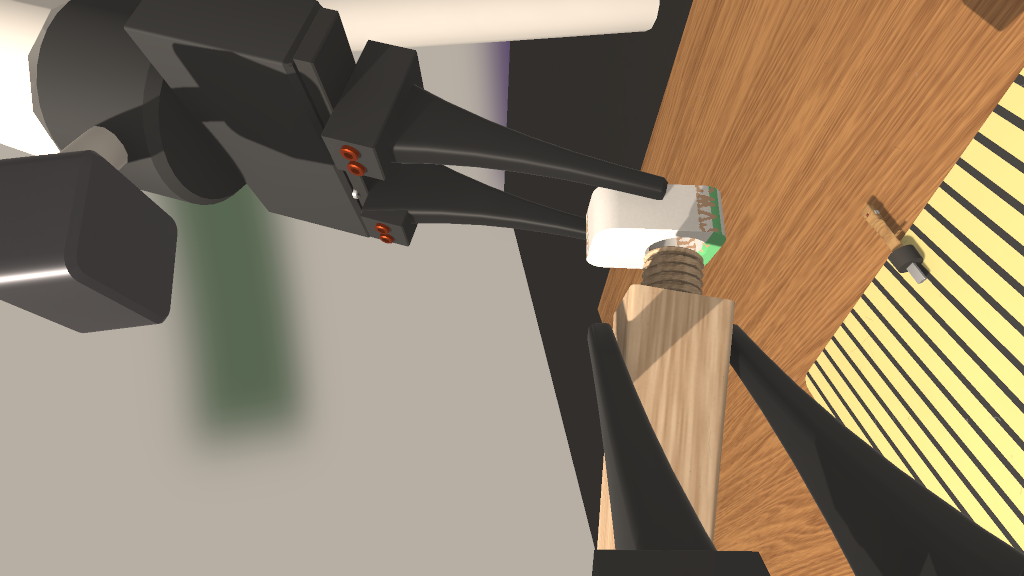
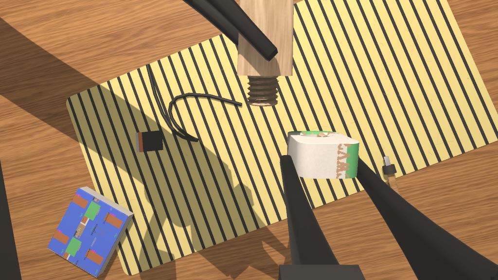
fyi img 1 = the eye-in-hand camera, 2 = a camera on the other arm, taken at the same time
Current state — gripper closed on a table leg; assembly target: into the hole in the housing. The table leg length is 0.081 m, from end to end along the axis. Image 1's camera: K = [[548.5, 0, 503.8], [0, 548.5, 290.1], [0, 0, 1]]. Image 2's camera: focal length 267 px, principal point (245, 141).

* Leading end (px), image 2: (262, 103)
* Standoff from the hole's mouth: 17 mm
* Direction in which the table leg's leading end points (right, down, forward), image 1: [0.18, -0.92, 0.36]
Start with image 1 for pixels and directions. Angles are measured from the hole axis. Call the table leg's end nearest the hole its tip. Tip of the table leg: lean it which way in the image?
Left
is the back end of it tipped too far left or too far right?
left
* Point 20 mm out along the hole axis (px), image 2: (316, 98)
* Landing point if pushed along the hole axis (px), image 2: (262, 137)
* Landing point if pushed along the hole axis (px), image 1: (669, 202)
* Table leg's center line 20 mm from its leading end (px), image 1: (668, 328)
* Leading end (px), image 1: (673, 258)
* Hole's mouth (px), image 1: (675, 251)
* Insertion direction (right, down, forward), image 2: [0.00, 0.98, 0.17]
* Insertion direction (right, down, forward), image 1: [0.04, -0.93, 0.37]
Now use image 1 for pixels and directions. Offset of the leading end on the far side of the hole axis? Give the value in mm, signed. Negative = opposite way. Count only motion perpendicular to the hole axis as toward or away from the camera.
-32
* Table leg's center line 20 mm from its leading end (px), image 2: (263, 63)
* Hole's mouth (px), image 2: (314, 134)
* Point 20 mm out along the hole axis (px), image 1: (680, 307)
